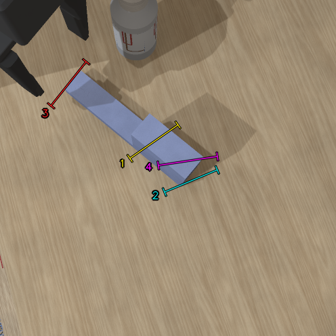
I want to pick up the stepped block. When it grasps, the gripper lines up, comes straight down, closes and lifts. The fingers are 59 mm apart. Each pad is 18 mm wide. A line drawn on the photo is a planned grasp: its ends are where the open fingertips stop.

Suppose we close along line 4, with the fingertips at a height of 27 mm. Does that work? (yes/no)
no
